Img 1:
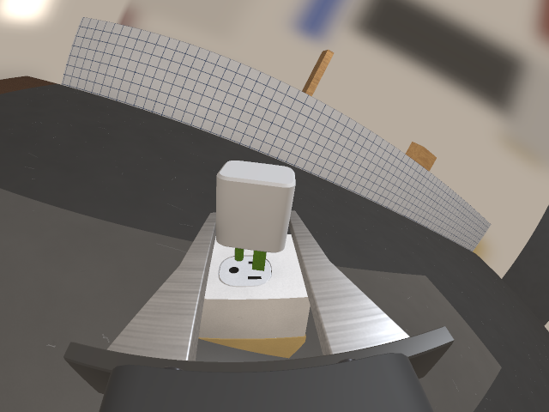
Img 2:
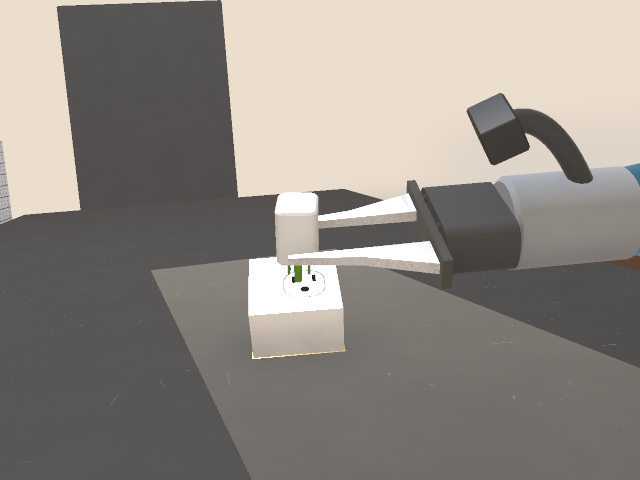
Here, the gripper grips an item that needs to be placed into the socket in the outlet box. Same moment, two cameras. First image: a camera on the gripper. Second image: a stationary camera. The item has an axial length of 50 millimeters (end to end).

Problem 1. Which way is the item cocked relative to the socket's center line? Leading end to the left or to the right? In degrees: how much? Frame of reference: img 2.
2° left
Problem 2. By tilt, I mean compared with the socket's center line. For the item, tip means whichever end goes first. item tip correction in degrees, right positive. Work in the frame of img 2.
2
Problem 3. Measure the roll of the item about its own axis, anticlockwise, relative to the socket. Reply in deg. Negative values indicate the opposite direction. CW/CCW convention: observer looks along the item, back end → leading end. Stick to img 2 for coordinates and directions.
-6
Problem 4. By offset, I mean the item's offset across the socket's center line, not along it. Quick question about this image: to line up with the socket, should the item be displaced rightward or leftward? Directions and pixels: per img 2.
It should be displaced rightward.
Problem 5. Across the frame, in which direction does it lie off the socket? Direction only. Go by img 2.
left
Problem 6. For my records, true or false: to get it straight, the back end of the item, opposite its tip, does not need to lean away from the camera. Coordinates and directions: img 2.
True
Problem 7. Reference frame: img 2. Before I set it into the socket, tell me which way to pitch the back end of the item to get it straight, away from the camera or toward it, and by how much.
Toward the camera by 6°
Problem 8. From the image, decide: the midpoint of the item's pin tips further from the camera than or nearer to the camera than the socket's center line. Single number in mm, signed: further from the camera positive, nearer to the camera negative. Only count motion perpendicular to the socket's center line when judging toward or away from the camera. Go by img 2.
+2.6
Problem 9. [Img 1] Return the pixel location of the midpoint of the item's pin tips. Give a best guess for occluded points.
(249, 260)
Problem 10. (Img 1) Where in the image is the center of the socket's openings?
(244, 269)
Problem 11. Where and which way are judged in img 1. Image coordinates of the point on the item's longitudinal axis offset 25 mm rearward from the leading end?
(253, 220)
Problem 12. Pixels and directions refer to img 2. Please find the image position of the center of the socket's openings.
(304, 283)
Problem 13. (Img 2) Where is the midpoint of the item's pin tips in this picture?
(298, 276)
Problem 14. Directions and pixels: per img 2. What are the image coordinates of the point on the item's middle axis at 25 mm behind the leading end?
(297, 240)
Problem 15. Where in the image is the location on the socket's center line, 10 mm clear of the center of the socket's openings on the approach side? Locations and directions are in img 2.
(303, 270)
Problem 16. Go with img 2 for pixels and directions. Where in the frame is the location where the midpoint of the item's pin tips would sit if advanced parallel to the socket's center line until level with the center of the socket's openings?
(299, 281)
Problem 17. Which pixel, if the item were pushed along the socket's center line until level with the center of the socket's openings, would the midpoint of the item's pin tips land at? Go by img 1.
(250, 266)
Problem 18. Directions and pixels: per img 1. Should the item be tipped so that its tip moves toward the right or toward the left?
Its tip should move toward the right.
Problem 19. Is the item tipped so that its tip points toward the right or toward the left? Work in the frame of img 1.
Its tip points toward the left.
